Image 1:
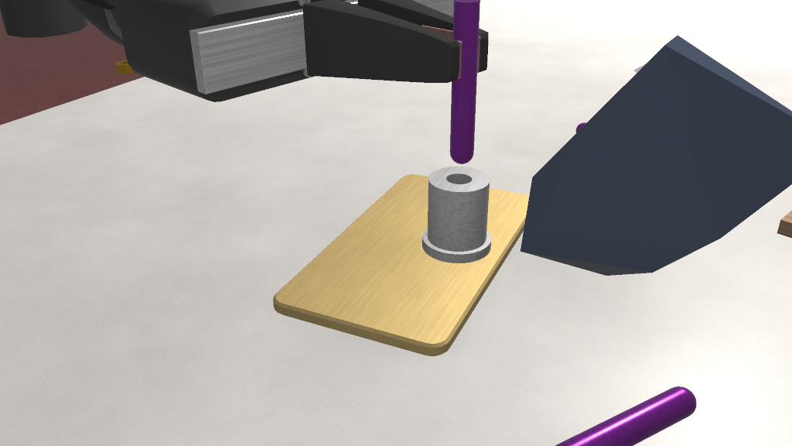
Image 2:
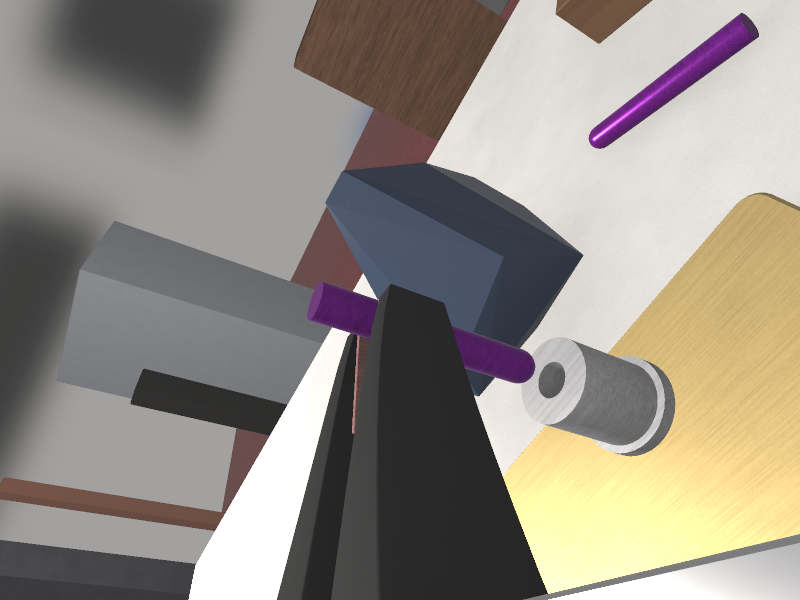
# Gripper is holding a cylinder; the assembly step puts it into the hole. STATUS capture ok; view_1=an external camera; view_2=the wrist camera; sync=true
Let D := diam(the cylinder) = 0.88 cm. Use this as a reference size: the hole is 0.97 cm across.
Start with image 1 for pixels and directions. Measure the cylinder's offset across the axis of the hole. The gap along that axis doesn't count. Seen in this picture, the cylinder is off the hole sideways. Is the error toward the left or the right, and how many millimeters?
Toward the right, 1 mm
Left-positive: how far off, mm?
-1 mm
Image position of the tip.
[461, 162]
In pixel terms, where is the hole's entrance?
[459, 178]
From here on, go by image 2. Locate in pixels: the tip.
[530, 370]
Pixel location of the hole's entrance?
[551, 379]
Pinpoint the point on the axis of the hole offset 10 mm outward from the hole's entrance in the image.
[521, 369]
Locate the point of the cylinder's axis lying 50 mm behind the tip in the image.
[352, 312]
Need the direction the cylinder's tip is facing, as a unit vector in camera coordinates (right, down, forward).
[0.88, 0.31, 0.36]
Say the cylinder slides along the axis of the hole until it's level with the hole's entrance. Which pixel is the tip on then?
[550, 377]
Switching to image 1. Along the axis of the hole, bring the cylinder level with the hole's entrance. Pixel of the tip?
[460, 179]
